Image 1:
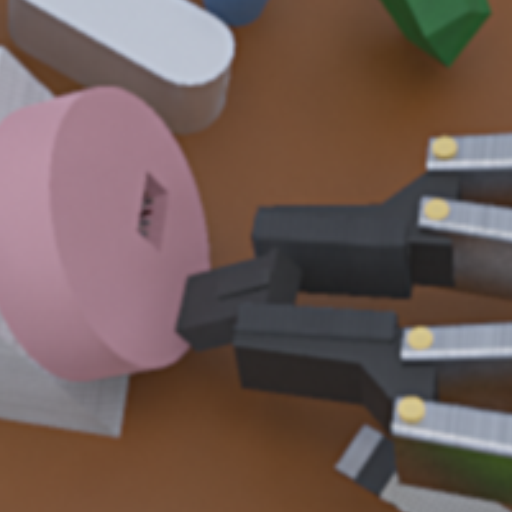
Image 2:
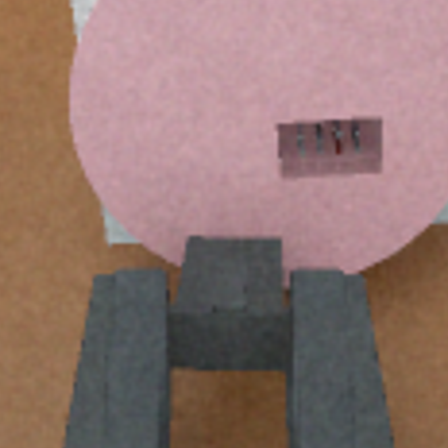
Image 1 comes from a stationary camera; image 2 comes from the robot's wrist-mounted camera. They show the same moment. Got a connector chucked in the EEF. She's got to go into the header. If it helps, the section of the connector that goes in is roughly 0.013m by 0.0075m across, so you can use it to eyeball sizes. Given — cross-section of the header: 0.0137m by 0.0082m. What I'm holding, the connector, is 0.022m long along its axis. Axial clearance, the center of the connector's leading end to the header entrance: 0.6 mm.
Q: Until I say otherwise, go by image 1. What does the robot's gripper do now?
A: Tilt the connector's back end 2 deg down in the image and 5 deg away from the camera, pivoting on its tip. Roll it 5 deg counterclockwise, as seen from its back end. Move the connector 20.6 mm up in the image and 4.3 mm towards the camera. Then slide it straight in.

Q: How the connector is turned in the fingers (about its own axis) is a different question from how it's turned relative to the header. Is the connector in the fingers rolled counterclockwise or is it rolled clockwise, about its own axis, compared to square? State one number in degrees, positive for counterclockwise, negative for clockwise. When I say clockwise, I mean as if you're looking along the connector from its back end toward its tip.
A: 0

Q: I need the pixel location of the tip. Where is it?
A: [190, 314]

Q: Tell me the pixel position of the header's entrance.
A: [153, 212]

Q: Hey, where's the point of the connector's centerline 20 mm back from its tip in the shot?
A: [275, 292]

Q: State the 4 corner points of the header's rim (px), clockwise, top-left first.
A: [146, 171], [169, 193], [160, 253], [137, 231]

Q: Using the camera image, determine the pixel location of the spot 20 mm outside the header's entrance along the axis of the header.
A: [242, 191]

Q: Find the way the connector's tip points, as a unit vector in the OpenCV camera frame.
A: [-0.75, 0.24, 0.62]

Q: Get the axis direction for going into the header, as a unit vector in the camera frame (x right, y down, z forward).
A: [-0.80, 0.21, 0.56]

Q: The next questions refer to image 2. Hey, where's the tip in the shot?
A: [234, 260]

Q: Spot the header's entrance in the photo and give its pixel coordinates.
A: [330, 148]

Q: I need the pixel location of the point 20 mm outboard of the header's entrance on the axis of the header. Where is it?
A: [342, 223]

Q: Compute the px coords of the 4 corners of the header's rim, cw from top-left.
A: [276, 123], [381, 116], [382, 172], [280, 179]

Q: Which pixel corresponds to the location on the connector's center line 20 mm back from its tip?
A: [229, 334]

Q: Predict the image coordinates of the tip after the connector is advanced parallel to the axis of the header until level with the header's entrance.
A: [234, 258]

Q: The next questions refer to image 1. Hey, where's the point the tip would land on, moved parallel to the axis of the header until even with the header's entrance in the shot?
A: [188, 314]

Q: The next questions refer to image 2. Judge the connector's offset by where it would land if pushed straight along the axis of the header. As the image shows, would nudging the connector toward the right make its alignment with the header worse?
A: No

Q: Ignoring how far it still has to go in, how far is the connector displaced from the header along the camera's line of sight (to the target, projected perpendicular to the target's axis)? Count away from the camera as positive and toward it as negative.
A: +15.9 mm

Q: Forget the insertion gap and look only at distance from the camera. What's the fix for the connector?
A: Move it toward the camera.
